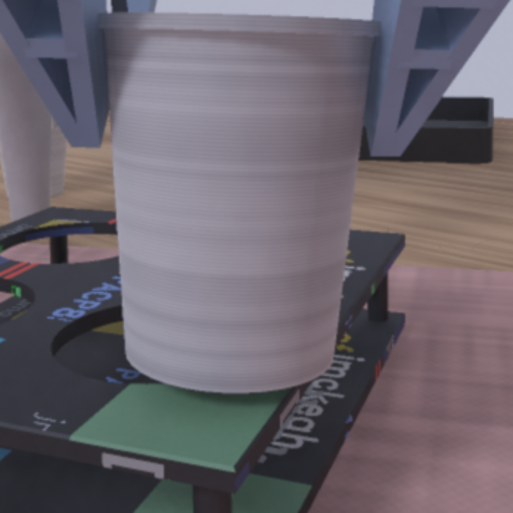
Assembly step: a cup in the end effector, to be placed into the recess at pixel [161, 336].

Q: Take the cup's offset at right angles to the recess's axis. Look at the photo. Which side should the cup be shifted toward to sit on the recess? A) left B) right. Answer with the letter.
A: A
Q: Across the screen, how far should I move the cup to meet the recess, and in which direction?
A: 10.8 mm to the left
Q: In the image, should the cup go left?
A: Yes
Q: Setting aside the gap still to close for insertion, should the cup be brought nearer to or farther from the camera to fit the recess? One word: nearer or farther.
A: farther
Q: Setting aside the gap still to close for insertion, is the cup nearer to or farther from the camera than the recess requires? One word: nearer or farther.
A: nearer
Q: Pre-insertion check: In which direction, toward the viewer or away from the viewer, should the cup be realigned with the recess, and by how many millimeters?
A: Away from the viewer, 13.5 mm
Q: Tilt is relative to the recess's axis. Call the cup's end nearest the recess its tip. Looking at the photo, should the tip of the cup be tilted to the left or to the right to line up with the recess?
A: To the right.
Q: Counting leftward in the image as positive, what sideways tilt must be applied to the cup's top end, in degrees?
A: 2.9°
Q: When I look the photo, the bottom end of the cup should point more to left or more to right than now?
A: right
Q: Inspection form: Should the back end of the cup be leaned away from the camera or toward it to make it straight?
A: The back end should be leaned 1.8° toward the camera.
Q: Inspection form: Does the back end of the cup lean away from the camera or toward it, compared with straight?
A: The back end leans 1.8° away from the camera.
